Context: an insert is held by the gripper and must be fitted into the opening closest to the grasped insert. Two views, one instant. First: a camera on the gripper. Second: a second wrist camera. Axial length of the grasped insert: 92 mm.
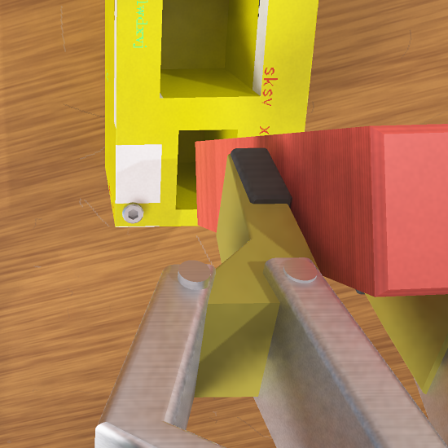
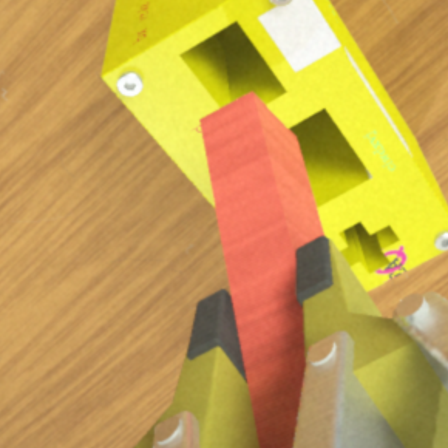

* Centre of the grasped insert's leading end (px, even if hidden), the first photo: (221, 182)
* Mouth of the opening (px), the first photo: (206, 170)
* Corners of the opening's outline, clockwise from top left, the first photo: (178, 130), (237, 129), (232, 208), (175, 209)
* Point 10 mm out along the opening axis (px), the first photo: (213, 181)
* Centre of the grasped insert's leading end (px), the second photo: (248, 124)
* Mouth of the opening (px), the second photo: (234, 74)
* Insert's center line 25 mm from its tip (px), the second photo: (269, 210)
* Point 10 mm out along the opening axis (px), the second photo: (237, 93)
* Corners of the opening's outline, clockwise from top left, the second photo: (178, 55), (236, 20), (288, 92), (232, 124)
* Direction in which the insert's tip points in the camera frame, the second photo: [-0.22, -0.71, 0.67]
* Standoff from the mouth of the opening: 20.2 mm
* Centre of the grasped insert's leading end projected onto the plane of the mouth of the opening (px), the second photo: (242, 83)
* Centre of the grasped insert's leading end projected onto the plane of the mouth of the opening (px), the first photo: (206, 159)

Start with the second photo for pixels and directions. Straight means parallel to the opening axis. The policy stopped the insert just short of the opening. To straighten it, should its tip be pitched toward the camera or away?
Its tip should be pitched away from the camera.

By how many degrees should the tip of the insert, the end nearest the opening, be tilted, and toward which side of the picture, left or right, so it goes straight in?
4° to the right

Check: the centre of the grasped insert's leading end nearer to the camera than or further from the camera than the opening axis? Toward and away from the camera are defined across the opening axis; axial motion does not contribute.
Further

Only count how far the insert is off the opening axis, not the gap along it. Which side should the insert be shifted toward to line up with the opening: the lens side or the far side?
the lens side

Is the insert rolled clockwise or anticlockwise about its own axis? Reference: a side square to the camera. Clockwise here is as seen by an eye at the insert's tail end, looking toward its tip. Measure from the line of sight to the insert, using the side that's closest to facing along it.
Anticlockwise

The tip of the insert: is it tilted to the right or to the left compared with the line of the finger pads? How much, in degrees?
4° right

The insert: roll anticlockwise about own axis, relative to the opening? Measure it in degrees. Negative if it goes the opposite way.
0

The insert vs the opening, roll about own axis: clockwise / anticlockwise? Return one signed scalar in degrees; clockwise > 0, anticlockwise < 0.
0
